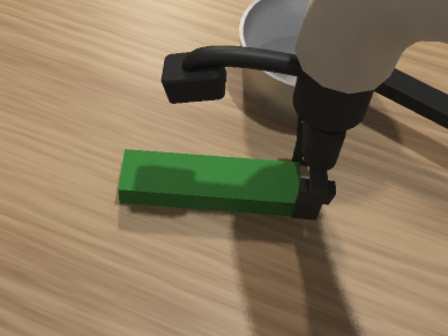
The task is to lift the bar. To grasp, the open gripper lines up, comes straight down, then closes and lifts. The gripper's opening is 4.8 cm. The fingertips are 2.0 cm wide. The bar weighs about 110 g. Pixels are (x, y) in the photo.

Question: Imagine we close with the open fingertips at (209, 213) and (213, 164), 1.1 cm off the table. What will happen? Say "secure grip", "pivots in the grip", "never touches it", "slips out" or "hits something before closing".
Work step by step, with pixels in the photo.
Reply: Way in: a finger hits the bar at (225, 156).
Answer: hits something before closing
